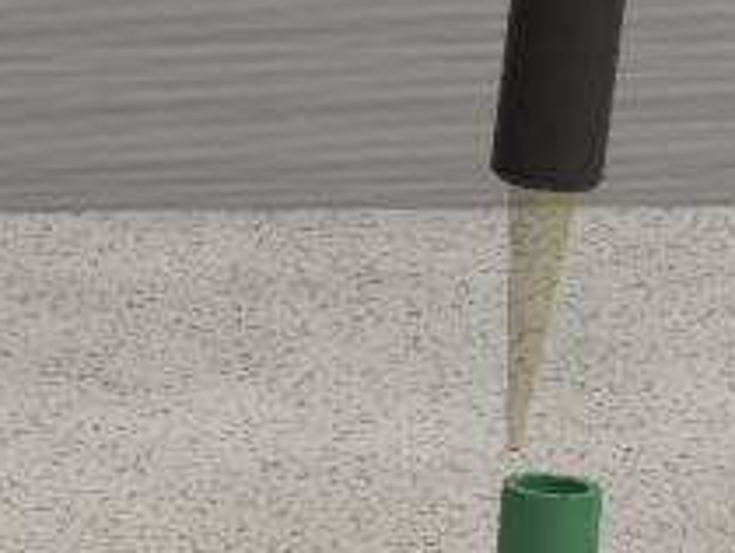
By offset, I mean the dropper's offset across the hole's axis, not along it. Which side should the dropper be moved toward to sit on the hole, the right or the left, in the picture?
right

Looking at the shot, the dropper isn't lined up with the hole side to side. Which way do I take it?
Right

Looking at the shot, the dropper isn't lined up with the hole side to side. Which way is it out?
Left

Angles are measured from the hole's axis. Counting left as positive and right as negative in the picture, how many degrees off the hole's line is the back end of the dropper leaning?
-2°
